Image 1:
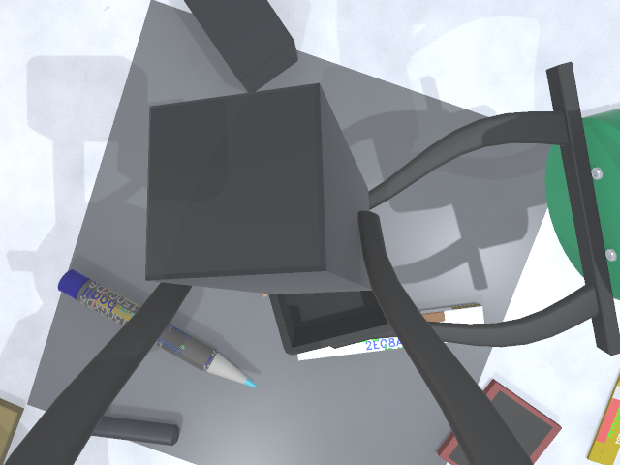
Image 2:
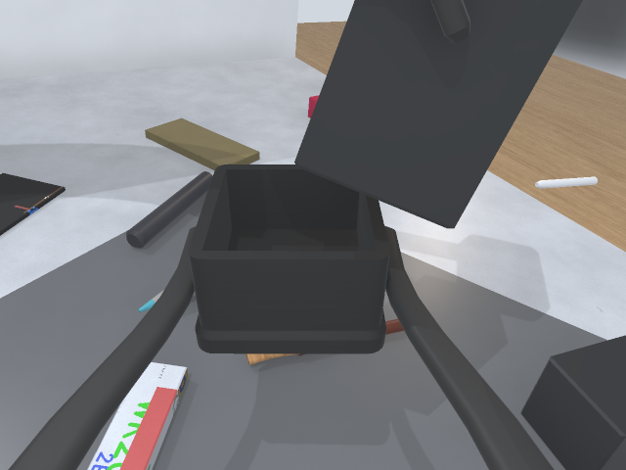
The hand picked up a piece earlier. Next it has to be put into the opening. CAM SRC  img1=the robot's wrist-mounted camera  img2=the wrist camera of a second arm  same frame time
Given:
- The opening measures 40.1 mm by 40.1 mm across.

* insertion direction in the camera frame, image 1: [0.01, -0.15, 0.99]
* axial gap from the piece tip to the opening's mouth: 10.7 mm
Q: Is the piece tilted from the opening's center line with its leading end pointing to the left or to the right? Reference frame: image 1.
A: right
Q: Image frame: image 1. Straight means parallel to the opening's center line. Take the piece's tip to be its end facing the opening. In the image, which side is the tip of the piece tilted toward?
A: Right
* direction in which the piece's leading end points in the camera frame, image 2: [-0.35, 0.83, 0.42]
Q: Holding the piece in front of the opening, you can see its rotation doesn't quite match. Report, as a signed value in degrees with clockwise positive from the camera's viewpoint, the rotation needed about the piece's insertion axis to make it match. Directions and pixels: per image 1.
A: -11 degrees
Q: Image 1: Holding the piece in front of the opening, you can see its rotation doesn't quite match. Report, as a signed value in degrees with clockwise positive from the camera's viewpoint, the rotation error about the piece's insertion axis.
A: +11 degrees
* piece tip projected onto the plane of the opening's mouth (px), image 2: (371, 211)
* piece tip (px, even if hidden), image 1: (321, 242)
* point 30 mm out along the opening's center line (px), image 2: (290, 92)
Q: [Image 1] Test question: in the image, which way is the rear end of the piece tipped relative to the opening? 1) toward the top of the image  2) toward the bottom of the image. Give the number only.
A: 1
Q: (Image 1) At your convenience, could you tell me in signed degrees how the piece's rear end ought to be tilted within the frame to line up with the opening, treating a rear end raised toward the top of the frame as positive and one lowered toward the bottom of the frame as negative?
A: -17°
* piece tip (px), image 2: (375, 174)
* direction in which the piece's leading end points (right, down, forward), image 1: [0.23, 0.16, 0.96]
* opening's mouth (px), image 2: (291, 205)
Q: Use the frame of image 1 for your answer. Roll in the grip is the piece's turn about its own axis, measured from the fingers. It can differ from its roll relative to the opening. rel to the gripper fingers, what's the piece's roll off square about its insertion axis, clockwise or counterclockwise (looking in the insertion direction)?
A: counterclockwise
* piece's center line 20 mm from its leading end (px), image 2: (410, 97)
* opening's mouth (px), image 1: (327, 289)
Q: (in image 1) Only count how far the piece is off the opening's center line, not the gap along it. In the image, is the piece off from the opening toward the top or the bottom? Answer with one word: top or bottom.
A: top
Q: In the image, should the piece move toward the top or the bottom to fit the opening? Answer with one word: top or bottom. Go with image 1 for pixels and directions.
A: bottom
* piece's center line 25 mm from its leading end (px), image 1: (305, 231)
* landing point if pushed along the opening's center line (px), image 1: (321, 237)
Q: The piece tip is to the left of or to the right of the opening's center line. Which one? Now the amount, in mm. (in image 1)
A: 2.5 mm left
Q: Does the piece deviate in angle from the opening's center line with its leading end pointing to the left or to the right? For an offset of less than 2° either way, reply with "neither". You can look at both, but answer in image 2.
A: left
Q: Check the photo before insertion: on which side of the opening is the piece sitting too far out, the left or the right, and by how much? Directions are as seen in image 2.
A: The right, 20.9 mm
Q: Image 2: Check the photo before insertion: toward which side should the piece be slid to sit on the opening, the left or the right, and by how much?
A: The left, 20.9 mm
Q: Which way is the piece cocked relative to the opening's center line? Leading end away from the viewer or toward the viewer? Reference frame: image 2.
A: toward
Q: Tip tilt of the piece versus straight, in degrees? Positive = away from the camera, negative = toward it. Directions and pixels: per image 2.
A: -9°
